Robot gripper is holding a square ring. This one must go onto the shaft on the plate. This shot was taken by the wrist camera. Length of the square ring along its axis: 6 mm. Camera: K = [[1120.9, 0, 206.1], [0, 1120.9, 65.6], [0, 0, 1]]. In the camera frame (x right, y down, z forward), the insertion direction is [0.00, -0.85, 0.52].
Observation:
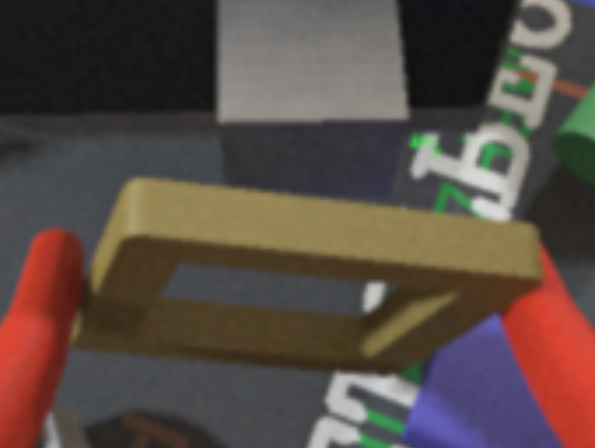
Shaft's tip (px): [310, 162]
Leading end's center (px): [282, 268]
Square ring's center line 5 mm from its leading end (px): [282, 307]
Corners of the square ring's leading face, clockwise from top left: [128, 174], [545, 224], [391, 335], [73, 304]
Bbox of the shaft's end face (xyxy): [219, 118, 407, 200]
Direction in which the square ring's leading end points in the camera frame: [0.03, -0.87, 0.49]
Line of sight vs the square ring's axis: 71°
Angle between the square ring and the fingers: 41°
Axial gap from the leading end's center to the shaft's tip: 16.2 mm
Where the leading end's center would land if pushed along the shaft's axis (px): [278, 153]

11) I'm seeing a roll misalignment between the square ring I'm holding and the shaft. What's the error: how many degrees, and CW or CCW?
15° CW

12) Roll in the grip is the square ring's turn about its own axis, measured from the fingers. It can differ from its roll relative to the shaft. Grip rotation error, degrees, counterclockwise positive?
-14°

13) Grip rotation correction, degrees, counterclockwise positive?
+14°

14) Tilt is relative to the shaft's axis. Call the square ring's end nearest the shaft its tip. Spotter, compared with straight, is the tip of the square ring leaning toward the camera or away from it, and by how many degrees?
Toward the camera, 2°

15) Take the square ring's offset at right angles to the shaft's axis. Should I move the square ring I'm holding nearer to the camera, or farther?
I should move it farther.

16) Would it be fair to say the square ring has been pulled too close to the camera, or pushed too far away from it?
pulled

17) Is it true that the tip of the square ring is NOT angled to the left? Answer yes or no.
yes

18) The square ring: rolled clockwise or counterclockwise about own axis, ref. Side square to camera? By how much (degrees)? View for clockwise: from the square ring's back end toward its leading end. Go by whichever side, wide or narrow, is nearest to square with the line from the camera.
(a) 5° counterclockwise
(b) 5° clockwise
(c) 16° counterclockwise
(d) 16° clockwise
d
